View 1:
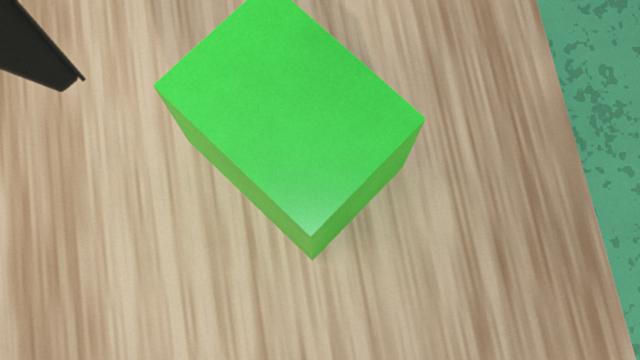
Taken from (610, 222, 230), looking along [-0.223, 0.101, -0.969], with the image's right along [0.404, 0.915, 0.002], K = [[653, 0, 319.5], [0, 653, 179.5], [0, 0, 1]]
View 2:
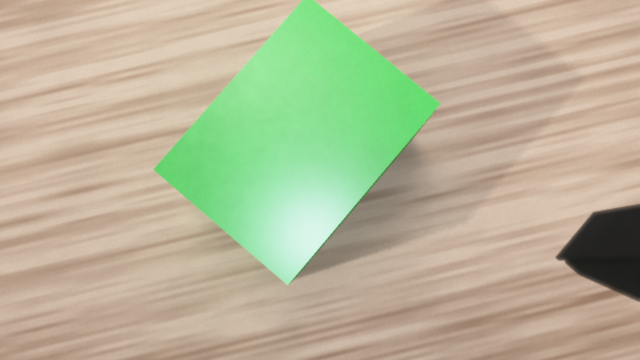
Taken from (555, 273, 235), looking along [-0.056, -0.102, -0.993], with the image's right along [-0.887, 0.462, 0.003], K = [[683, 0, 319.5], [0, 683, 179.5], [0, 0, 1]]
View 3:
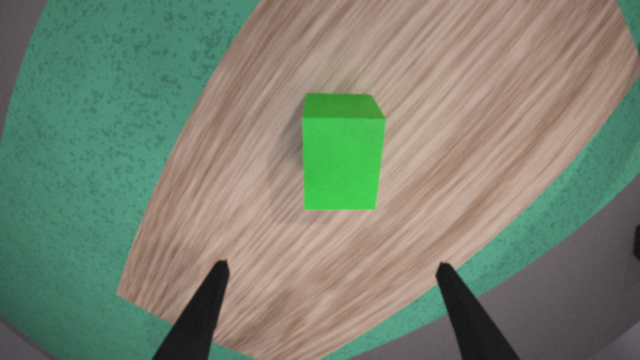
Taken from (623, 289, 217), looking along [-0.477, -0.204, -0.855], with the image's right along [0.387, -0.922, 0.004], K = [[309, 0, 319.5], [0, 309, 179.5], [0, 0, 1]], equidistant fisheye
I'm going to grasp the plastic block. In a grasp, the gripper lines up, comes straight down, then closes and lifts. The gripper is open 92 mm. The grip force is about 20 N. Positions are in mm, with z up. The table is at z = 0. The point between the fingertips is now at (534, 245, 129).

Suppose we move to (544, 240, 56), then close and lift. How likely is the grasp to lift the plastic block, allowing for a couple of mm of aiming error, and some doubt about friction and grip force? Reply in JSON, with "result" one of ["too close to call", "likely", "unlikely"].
{"result": "unlikely"}

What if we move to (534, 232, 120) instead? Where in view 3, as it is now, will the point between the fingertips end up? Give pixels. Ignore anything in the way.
(360, 263)

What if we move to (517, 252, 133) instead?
(306, 296)
